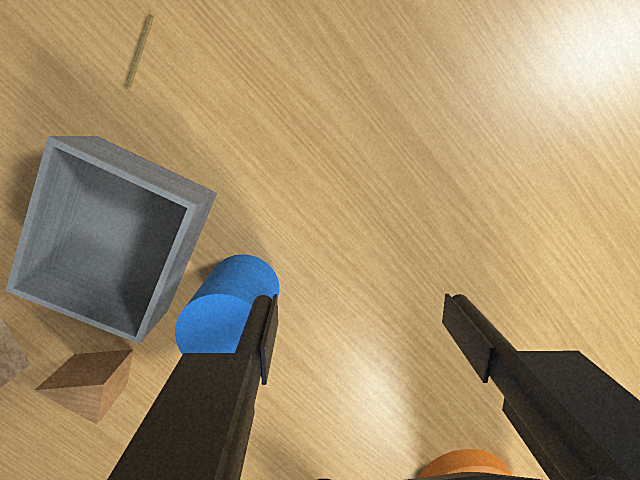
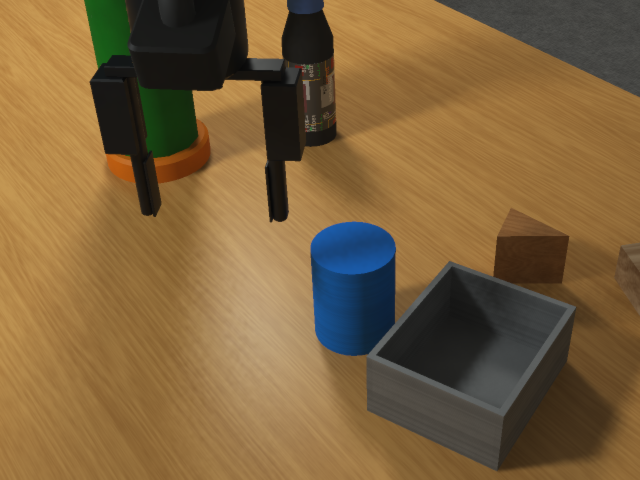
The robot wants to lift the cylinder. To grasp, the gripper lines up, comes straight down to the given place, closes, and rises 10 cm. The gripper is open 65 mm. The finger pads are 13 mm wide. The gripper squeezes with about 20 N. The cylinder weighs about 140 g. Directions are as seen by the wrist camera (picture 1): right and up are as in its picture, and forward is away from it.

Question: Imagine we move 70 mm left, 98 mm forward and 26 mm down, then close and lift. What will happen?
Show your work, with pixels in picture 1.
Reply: Open fingertips: (190, 319) and (287, 318)
Their height above the table: 38 mm
Way in: clear.
The fingers overlap it by 31 mm from their tips.
Width at the pads: 53 mm
Once gripped, the pads press on it head-on.
Weight: about 140 g
Center of mass: (234, 308), 6 mm horizontally from the middle of where it's gripped
The pads can hold that.
Answer: It's held firmly, and lifts cleanly.
